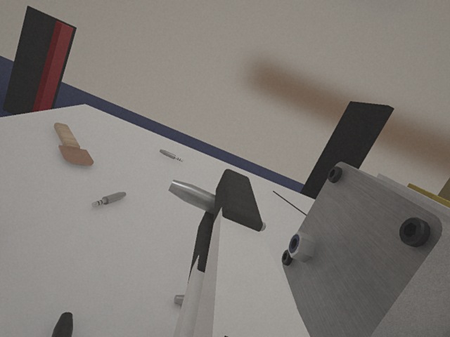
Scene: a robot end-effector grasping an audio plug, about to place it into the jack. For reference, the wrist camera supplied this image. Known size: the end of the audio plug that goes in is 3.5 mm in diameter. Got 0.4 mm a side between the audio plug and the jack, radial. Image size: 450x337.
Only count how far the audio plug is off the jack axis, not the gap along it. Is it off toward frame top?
Yes
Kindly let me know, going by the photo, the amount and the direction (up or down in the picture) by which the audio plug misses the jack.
Up, 1.4 mm
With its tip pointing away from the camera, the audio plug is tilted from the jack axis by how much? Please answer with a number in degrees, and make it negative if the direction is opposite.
1
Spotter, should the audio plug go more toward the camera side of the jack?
Yes
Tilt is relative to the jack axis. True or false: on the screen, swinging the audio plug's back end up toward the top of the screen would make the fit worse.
True
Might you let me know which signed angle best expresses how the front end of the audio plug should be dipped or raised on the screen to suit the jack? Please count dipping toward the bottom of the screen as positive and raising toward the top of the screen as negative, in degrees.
-2°
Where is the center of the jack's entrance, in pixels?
(294, 243)
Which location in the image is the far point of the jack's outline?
(291, 242)
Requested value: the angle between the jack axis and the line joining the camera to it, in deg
65
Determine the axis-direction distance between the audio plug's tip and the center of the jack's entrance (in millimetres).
11.9
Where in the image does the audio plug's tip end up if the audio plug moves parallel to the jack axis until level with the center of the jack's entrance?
(291, 238)
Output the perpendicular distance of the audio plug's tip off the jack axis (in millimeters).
3.5
